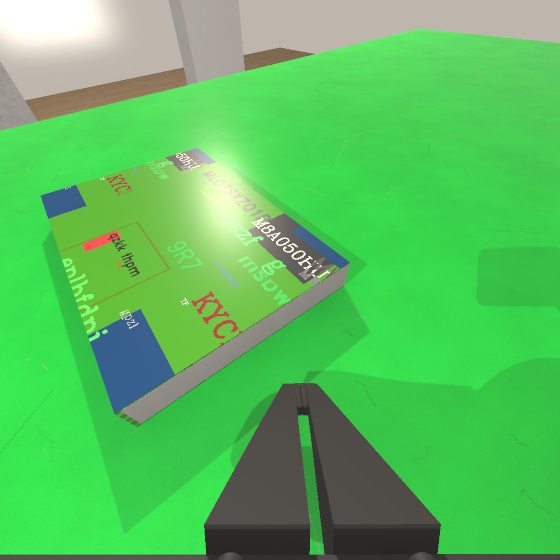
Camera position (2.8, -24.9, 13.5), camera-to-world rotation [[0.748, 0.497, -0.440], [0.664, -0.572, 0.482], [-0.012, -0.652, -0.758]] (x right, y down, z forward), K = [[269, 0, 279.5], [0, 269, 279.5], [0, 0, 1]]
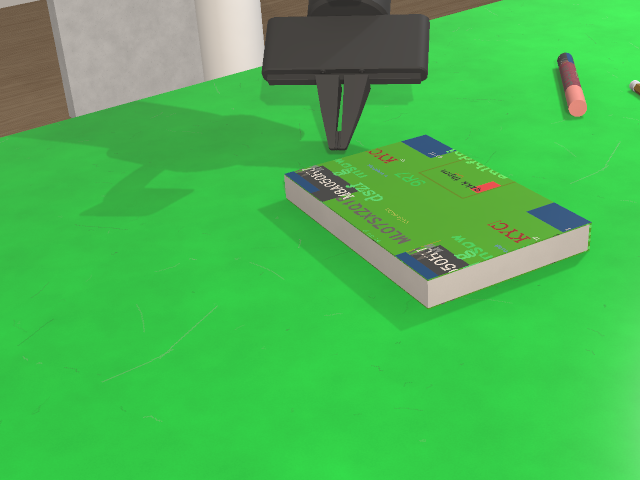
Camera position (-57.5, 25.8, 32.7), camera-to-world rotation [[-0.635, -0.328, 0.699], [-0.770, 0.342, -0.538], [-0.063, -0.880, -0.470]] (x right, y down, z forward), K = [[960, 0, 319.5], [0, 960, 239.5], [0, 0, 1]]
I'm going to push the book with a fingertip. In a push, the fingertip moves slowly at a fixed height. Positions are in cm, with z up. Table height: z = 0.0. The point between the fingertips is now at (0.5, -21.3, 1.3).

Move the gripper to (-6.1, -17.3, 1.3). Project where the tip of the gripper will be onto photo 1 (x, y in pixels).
(257, 265)

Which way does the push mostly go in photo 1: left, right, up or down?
up

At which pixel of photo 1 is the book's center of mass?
(178, 236)

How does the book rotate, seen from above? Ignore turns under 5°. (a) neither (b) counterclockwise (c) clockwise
b

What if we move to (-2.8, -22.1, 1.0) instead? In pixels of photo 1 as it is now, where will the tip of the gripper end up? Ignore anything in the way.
(236, 354)
